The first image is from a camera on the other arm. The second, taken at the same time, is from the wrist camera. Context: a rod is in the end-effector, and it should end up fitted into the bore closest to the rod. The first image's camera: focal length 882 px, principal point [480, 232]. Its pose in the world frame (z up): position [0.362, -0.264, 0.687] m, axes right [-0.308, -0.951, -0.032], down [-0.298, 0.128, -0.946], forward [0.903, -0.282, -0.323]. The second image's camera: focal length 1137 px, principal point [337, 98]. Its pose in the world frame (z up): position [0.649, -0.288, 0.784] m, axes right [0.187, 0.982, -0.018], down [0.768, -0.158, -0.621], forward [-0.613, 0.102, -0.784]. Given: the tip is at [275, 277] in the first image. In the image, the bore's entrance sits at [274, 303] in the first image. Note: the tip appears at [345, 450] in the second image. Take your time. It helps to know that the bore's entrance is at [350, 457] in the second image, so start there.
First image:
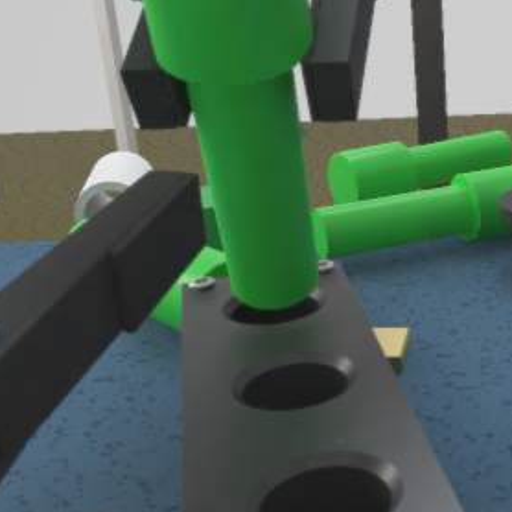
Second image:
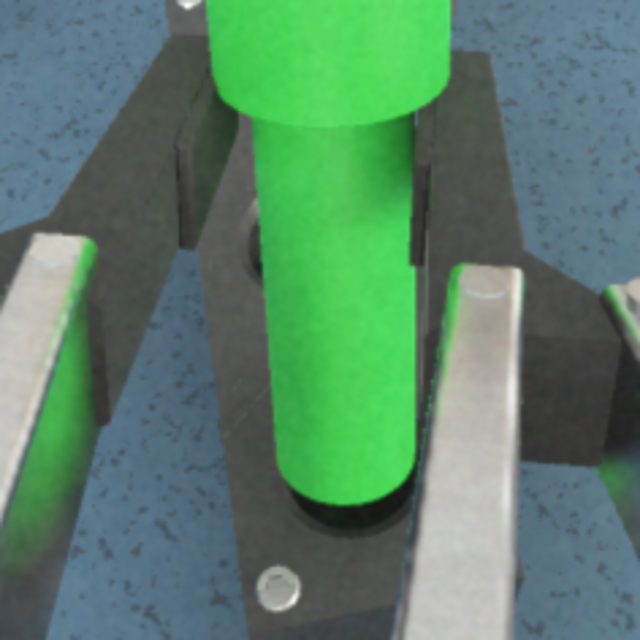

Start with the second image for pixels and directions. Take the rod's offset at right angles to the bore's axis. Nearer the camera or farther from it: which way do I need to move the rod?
Farther from it.
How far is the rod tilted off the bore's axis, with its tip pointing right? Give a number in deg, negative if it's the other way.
0
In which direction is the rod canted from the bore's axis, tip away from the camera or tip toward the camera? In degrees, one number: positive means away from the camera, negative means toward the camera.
-24
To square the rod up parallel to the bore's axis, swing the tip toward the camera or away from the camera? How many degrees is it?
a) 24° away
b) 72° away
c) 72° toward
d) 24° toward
a
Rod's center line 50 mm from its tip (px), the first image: [247, 117]
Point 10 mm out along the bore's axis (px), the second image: [349, 434]
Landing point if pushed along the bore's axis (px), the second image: [346, 465]
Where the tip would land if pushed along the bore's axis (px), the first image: [278, 301]
